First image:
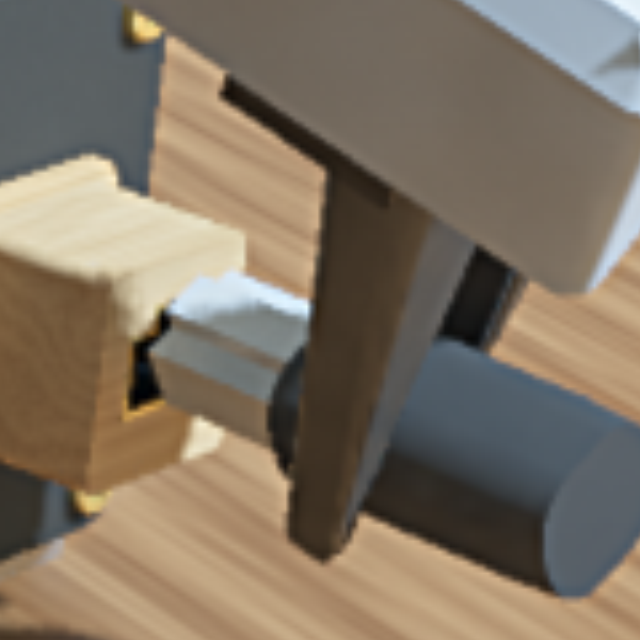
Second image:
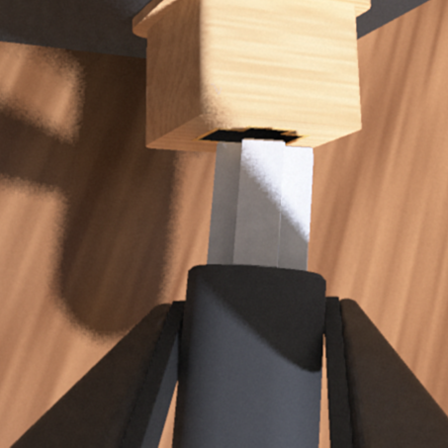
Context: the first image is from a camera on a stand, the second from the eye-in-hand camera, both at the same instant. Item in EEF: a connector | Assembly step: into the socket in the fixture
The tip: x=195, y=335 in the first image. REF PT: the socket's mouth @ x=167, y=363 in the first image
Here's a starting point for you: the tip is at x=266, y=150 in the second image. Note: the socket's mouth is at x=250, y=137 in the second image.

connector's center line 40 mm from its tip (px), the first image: x=551, y=489
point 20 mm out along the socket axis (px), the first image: x=353, y=433
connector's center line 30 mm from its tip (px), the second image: x=248, y=406
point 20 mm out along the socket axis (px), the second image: x=253, y=298
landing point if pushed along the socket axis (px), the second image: x=265, y=133
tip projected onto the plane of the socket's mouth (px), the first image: x=175, y=328

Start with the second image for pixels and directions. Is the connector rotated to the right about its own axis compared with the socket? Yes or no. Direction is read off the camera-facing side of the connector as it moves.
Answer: no

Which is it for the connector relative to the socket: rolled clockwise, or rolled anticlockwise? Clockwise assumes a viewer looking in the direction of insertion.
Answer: anticlockwise

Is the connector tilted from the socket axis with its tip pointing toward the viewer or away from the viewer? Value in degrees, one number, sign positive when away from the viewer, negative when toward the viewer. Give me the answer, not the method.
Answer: 2

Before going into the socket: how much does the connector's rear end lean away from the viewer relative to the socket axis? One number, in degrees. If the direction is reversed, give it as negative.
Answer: -2

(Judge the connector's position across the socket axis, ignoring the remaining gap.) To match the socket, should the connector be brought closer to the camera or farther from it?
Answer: Farther

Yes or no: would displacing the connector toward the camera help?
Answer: No

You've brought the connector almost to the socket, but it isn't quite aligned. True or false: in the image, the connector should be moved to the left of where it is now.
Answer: True

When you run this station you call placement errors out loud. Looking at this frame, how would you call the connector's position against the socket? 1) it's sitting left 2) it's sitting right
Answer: 2

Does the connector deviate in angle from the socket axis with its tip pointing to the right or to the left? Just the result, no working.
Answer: right

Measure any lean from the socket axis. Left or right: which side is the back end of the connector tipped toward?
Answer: Left

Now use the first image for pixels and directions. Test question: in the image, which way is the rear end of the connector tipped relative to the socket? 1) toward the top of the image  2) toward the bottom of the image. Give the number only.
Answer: 2

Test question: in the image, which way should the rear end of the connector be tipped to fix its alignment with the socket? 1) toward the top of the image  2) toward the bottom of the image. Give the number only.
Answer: 1
